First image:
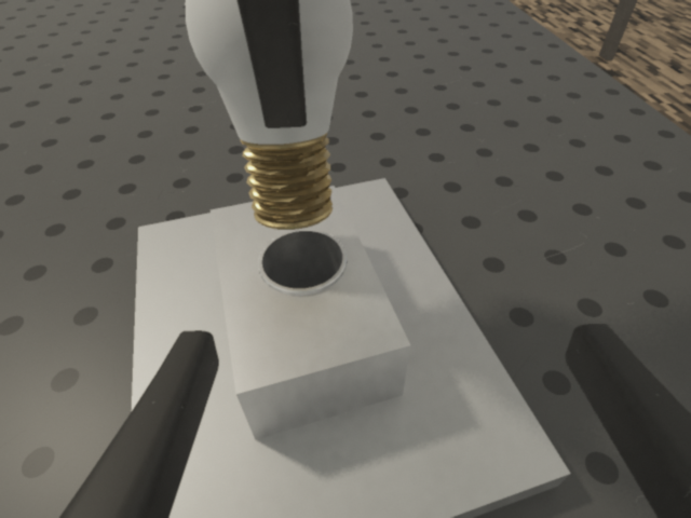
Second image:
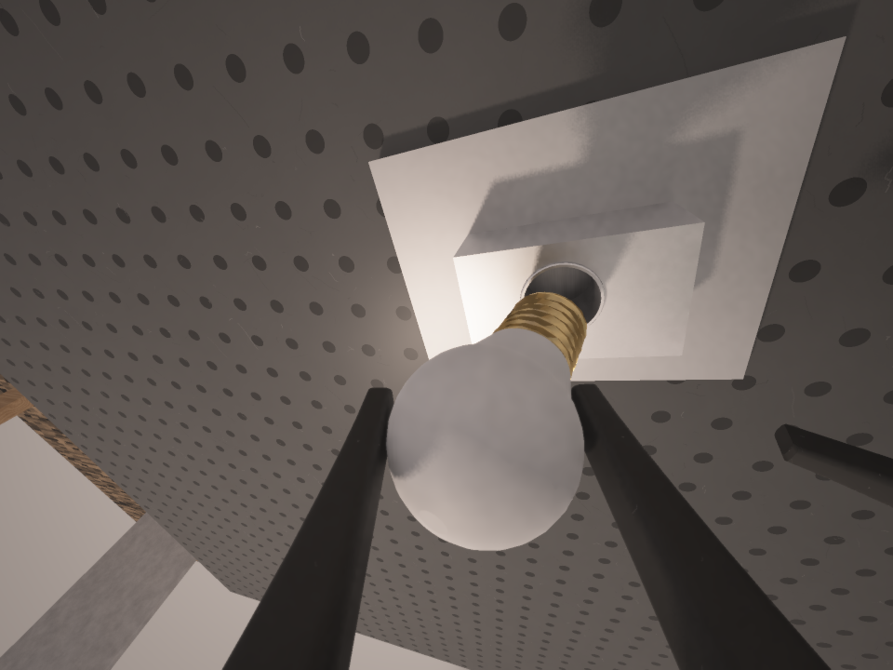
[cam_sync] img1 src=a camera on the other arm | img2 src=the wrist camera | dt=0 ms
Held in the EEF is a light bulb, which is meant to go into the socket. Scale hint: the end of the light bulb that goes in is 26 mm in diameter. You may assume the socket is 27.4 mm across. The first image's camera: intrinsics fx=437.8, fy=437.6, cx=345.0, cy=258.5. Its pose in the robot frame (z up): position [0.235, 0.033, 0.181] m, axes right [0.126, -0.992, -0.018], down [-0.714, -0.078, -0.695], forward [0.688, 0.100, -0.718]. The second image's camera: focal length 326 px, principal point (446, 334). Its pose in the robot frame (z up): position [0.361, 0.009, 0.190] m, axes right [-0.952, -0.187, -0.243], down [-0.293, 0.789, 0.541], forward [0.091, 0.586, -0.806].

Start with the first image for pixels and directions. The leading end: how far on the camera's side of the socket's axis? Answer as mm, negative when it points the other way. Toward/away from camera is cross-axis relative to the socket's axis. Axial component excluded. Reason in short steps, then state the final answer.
The first image: leading end at (293, 213), socket at (302, 257)
The second image: leading end at (547, 325), socket at (561, 301)
Let g be the gap along the axis, d the offset away from the first image's camera, and s the offset to the right in the first image
s ≈ -1.0 mm
In the first image it looks 14.5 mm out along the axis: 0.7 g + 0.71 d = 14.5
In the second image it looks -4.9 mm across the axis (right is positive): -0.99 d + 0.16 s = -4.9
Solving: g = 15.9 mm, d = 4.8 mm
So: -4.8

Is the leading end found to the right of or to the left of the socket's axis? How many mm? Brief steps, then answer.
Leading end at (293, 213), socket at (302, 257)
Gap along the axis ≈ 15.7 mm
Pushed straight in, it lands at (298, 248)
Its miss has a component of 2.8 px to the left
Scale that way ≈ 2.93 px/mm
Offset = 2.8 / 2.93 = 1.0 mm
So: Left, 1.0 mm

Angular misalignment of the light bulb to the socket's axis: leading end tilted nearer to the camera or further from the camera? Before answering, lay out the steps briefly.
Leading end at (293, 213)
20 mm back along its center line: (286, 152)
If it were straight, that would be at (286, 160)
The difference has a component of 10.2 px further from the camera
At about 1.88 px/mm, that's 10.2 / 1.88 = 5.4 mm
Its rear end leans asin(5.4 / 20) = 16° that way, so its leading end points nearer to the camera
So: Nearer

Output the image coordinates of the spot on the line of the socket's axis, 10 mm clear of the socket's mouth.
(299, 236)

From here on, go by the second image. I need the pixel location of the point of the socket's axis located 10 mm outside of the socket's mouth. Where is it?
(562, 315)

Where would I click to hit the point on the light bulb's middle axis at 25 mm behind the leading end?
(523, 366)

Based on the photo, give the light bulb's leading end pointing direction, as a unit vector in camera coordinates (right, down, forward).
[0.50, -0.49, 0.71]

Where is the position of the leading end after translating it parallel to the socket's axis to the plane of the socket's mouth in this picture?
(547, 303)

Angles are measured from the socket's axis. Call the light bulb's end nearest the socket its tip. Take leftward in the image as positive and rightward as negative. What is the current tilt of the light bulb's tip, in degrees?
-15°
